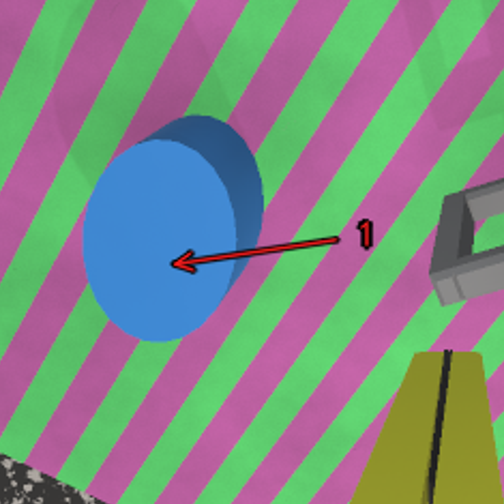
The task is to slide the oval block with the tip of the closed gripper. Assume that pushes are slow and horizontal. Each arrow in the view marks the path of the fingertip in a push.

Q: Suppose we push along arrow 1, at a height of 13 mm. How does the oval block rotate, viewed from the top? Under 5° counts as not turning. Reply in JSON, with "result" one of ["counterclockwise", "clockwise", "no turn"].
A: {"result": "clockwise"}
